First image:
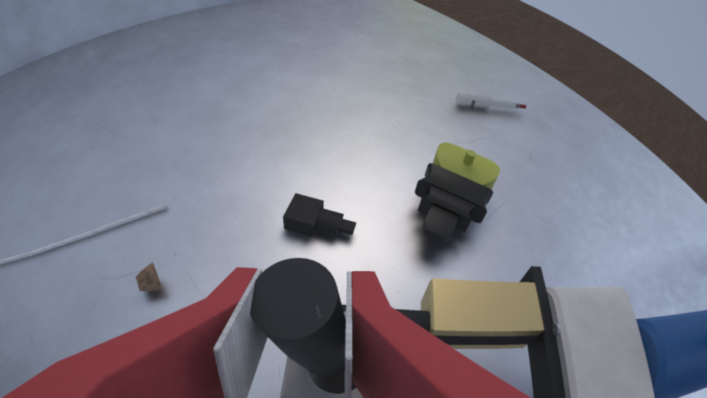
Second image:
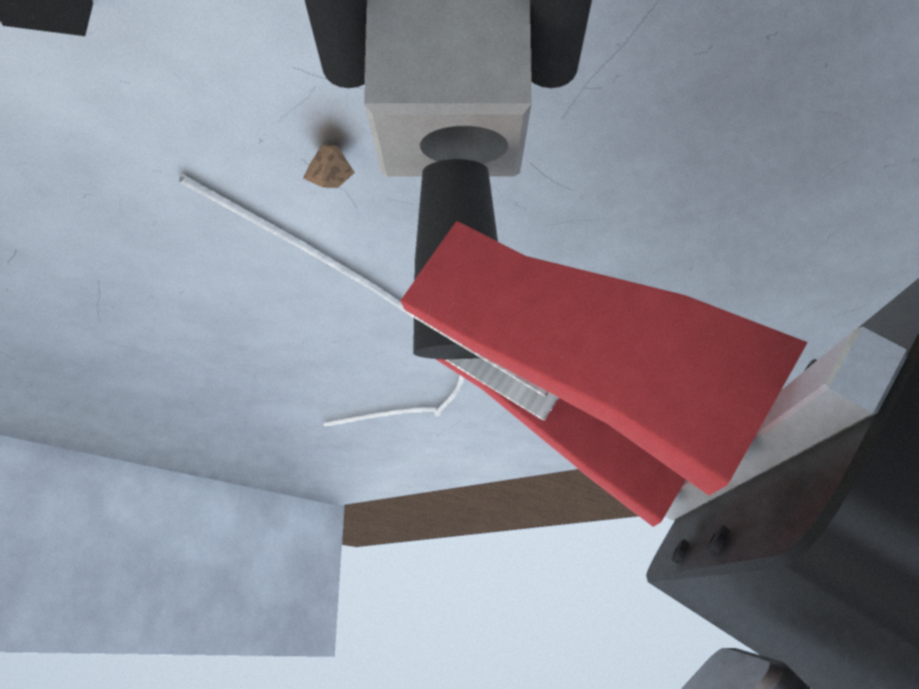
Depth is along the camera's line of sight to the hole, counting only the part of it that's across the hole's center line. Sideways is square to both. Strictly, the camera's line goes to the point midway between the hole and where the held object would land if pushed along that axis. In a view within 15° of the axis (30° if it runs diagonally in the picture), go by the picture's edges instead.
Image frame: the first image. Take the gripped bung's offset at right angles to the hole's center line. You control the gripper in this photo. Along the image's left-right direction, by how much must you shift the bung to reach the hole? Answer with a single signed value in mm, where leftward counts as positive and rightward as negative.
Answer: -2 mm
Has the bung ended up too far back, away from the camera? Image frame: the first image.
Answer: Yes
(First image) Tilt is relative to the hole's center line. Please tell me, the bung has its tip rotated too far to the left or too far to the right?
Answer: Too far to the right.
